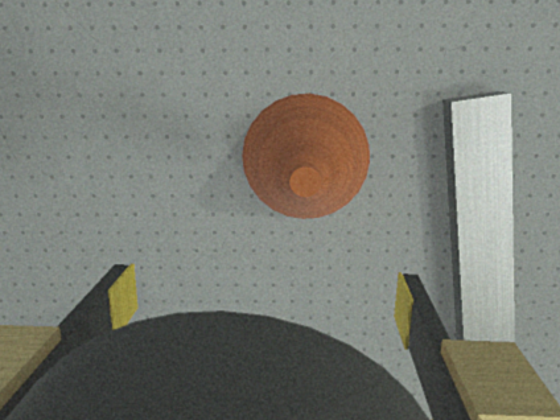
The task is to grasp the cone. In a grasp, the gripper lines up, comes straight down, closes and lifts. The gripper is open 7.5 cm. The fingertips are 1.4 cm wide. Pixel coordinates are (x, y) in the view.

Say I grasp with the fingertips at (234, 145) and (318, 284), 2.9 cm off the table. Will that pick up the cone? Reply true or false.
false
